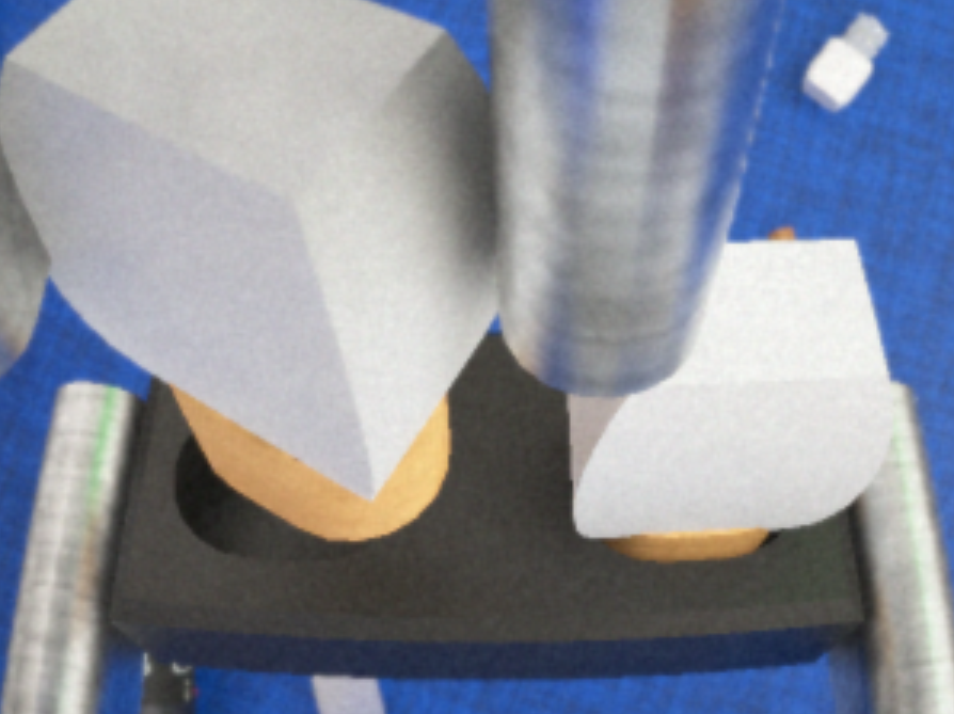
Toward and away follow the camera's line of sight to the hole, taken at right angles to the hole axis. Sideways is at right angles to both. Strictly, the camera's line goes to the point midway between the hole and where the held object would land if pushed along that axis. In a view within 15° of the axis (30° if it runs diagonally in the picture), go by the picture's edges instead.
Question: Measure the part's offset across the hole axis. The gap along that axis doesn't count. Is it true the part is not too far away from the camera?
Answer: Yes
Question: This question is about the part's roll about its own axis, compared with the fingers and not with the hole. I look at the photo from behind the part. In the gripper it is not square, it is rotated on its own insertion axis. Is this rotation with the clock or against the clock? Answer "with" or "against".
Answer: with
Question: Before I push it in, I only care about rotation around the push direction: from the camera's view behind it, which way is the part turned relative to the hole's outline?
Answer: Clockwise
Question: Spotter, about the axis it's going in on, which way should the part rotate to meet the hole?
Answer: Counterclockwise
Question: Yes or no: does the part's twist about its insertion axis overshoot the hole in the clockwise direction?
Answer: Yes
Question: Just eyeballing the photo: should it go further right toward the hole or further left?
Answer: It should go further left.
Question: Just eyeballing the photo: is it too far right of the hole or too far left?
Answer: It's too far right.
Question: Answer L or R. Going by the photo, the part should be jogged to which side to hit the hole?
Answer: L
